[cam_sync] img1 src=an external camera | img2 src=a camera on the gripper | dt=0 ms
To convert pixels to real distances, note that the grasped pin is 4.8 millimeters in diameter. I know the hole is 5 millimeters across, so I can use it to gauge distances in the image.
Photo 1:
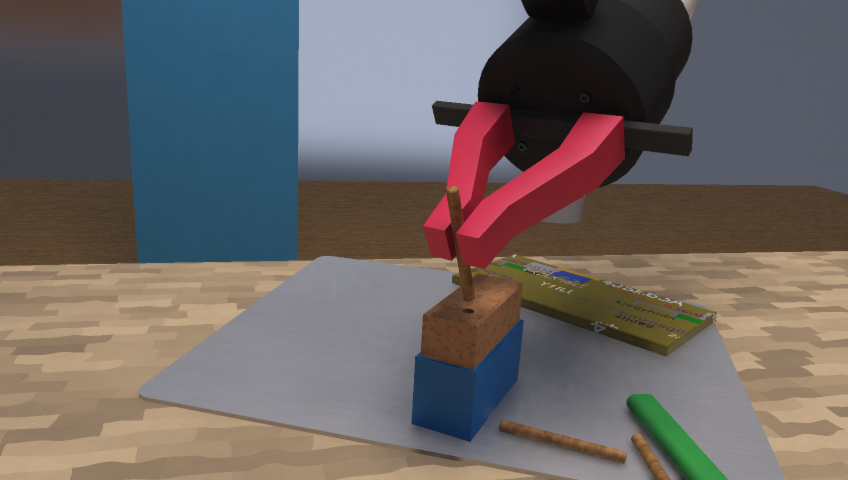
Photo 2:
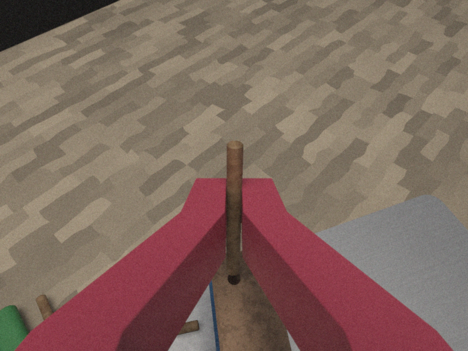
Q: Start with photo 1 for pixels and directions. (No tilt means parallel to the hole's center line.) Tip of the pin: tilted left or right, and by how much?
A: Right by 10.6°
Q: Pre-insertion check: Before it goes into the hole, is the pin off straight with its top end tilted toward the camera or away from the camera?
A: Its top end is tilted 18.2° toward the camera.
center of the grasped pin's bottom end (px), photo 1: [469, 298]
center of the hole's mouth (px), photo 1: [468, 310]
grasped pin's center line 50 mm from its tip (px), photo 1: [452, 191]
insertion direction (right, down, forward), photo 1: [-0.05, 0.96, 0.27]
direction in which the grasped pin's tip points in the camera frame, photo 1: [0.16, 0.83, 0.53]
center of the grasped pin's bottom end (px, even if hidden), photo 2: [233, 271]
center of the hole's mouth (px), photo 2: [234, 278]
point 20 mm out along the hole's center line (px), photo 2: [234, 256]
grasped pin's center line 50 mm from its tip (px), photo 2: [235, 147]
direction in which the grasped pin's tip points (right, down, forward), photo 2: [-0.01, 0.85, 0.53]
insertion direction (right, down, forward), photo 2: [0.00, 0.60, 0.80]
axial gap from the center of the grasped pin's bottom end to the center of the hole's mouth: 0.6 cm
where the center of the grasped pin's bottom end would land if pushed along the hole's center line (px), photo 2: [233, 277]
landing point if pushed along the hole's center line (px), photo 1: [468, 311]
